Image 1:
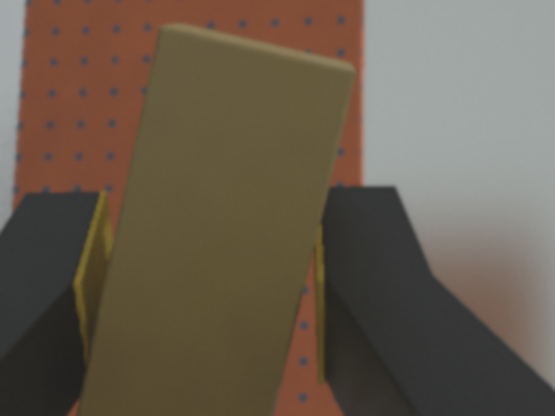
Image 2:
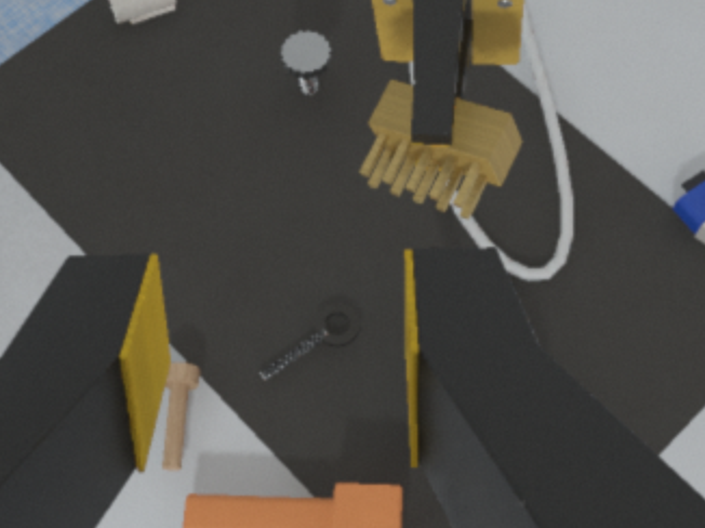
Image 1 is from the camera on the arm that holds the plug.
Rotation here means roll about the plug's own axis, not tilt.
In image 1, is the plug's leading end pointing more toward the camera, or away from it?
Away

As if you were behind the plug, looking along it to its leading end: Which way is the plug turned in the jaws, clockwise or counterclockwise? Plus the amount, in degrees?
Clockwise, 14 degrees

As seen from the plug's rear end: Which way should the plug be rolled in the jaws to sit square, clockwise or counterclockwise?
Counterclockwise

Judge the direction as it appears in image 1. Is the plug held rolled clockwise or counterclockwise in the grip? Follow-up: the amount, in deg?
Clockwise, 14 degrees

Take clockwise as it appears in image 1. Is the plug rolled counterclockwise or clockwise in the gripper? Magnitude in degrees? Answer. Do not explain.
Clockwise, 14 degrees
